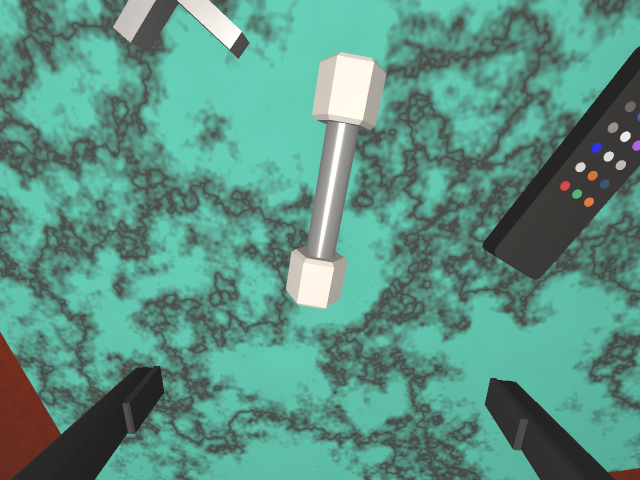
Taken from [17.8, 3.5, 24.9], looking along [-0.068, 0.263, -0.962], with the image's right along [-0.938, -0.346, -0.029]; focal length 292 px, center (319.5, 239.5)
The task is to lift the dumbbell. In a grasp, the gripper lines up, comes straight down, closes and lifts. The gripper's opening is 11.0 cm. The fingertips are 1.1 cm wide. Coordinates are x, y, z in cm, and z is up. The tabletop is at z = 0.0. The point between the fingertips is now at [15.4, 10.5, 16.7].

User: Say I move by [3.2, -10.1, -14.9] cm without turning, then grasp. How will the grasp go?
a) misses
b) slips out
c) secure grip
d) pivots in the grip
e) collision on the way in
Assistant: d
